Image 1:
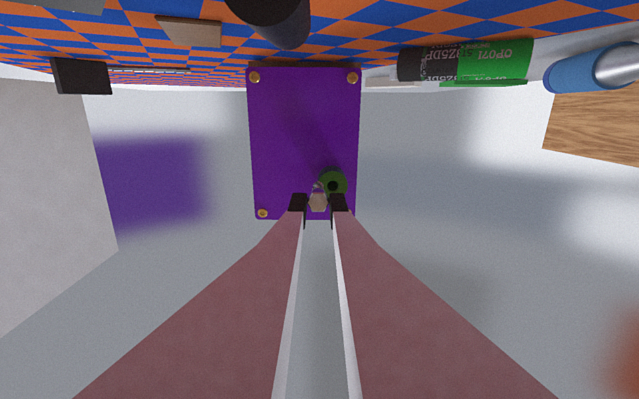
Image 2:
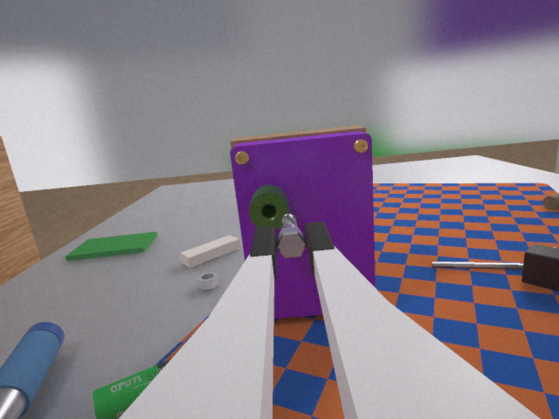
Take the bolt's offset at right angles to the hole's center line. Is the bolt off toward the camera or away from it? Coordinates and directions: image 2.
away
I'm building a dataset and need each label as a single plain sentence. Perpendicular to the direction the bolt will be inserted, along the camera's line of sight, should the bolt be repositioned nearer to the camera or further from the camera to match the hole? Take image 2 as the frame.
It should be repositioned nearer to the camera.
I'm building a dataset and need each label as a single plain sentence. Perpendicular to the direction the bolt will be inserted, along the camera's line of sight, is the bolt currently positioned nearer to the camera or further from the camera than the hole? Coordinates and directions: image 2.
It is positioned further from the camera.
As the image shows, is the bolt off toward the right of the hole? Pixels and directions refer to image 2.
Yes
